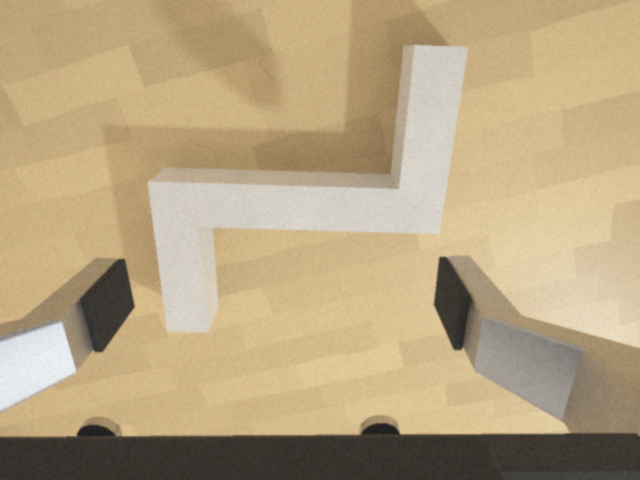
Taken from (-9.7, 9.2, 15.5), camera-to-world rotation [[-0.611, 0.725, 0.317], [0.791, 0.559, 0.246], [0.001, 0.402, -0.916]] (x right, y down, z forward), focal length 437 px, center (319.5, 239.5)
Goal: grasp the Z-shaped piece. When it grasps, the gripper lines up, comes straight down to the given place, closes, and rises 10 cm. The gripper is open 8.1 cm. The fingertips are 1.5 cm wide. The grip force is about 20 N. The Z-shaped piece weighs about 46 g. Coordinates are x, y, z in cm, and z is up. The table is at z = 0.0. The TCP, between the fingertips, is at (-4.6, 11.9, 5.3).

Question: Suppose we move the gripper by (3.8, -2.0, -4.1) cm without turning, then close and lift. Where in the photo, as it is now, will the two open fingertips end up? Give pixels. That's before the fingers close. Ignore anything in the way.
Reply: (77, 269) and (297, 268)

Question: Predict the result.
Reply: It's held firmly, and lifts cleanly.
